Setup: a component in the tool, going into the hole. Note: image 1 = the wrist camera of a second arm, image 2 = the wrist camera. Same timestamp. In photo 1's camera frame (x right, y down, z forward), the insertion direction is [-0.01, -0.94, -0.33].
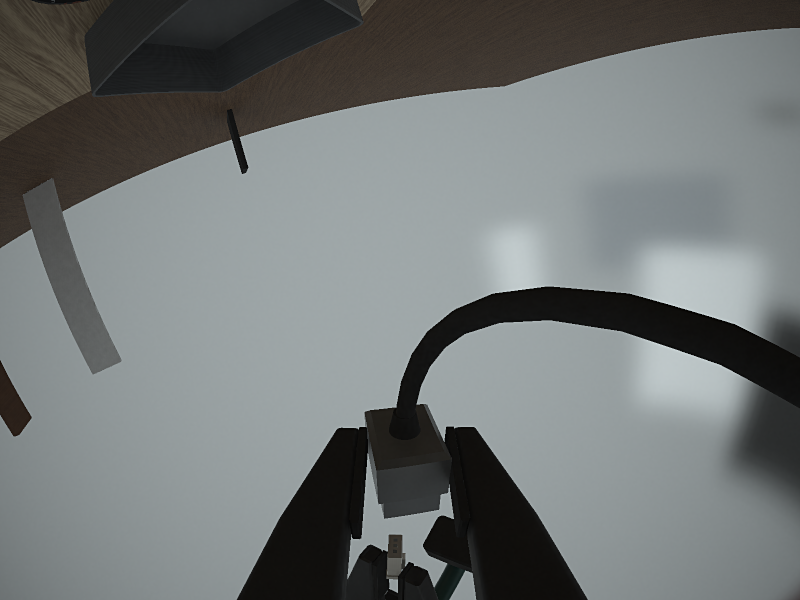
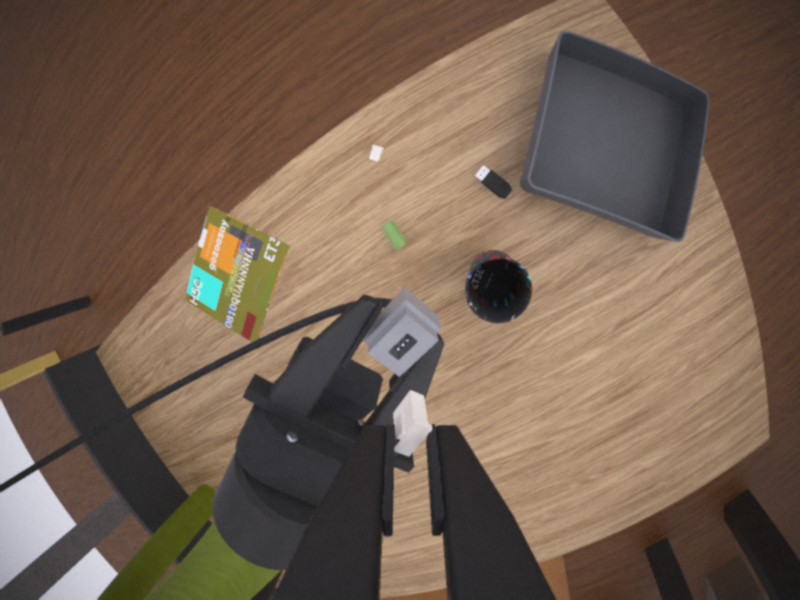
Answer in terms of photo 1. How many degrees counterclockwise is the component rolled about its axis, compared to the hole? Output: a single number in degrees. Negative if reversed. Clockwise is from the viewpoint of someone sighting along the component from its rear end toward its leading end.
12
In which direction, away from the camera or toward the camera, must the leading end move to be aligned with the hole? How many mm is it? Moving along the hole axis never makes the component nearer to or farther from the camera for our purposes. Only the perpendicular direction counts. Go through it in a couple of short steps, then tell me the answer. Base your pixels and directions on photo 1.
Photo 1: leading end at (395, 545), hole at (404, 488)
Photo 2: leading end at (408, 404), hole at (402, 346)
Let g be the gap along the axis, d the offset away from photo 1's camera, and s the offset to the right in photo 1
s ≈ -3.0 mm
In photo 1 it looks 21.5 mm out along the axis: 0.66 g - 0.75 d - 0.01 s = 21.5
In photo 2 it looks 1.0 mm across the axis (right is positive): 0.55 d - 0.83 s = 1.0
Solving: g = 29.5 mm, d = -2.7 mm
So: Away, 2.7 mm
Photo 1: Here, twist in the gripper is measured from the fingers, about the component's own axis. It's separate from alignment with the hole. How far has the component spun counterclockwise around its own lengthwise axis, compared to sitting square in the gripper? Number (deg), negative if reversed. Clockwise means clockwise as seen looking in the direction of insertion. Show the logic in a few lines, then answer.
Across its leading end, its midline runs from (388, 545) to (402, 545)
Square in the fingers, that would run from (389, 542) to (401, 548)
So it's rolled about 30° clockwise
So: -30
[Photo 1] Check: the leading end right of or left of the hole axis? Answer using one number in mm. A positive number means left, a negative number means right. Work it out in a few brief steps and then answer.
Leading end at (395, 545), hole at (404, 488)
Gap along the axis ≈ 29.6 mm
Pushed straight in, it lands at (394, 494)
Its miss has a component of 10.0 px left
Scale that way ≈ 3.33 px/mm
Offset = 10.0 / 3.33 = 3.0 mm
So: 3.0
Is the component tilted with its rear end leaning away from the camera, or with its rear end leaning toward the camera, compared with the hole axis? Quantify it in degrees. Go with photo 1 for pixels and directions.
0 degrees
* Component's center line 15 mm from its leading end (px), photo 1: (394, 565)
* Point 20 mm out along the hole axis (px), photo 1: (403, 524)
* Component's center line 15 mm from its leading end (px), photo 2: (411, 438)
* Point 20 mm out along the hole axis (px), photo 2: (404, 376)
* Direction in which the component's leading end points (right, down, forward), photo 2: [-0.03, -0.38, 0.92]
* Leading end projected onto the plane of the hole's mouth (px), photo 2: (405, 355)
